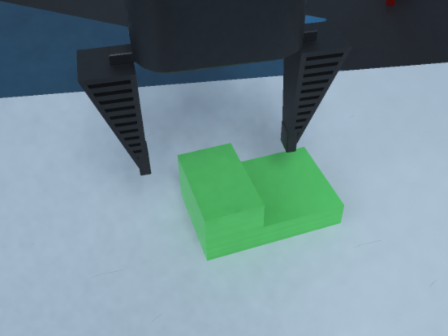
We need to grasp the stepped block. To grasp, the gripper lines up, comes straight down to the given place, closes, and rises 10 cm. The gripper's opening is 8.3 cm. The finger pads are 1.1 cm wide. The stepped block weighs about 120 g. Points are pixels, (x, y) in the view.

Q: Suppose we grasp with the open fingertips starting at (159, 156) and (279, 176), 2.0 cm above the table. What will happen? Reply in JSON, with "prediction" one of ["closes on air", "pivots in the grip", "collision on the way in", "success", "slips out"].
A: {"prediction": "slips out"}
